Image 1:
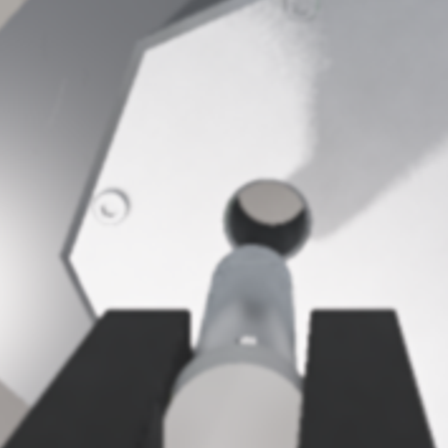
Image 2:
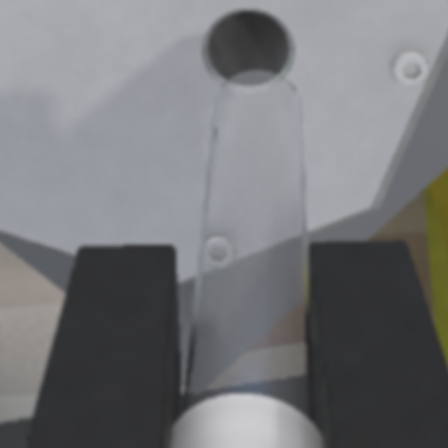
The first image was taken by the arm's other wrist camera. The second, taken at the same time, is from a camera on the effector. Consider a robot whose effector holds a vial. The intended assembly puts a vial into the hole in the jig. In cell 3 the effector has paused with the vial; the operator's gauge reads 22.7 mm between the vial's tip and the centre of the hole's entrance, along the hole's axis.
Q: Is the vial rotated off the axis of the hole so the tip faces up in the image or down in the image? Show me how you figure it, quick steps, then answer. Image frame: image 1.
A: Tip at (251, 285)
50 mm back along its center line: (242, 396)
If it were straight, that would be at (228, 412)
The difference has a component of 15.2 px up in the image
At about 9.87 px/mm, that's 15.2 / 9.87 = 1.5 mm
Its tail end leans asin(1.5 / 50) = 2° that way, so its tip points down in the image
Answer: down

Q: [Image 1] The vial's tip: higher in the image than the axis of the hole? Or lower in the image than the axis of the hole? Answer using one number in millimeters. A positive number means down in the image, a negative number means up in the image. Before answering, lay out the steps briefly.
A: Tip at (251, 285), hole at (267, 222)
Gap along the axis ≈ 22.7 mm
Pushed straight in, it lands at (258, 248)
Its miss has a component of 25.7 px down in the image
Scale that way ≈ 6.61 px/mm
Offset = 25.7 / 6.61 = 3.9 mm
Answer: 3.9
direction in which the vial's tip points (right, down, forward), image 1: [-0.05, -0.12, 0.99]
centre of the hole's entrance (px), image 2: (248, 51)
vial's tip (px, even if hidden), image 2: (258, 106)
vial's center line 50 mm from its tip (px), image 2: (247, 414)
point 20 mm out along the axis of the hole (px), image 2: (248, 123)
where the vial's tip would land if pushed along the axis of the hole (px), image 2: (256, 26)

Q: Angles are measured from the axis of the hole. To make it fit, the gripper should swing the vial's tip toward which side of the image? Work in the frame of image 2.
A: Left

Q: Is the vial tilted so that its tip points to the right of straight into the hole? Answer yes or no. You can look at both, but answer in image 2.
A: yes
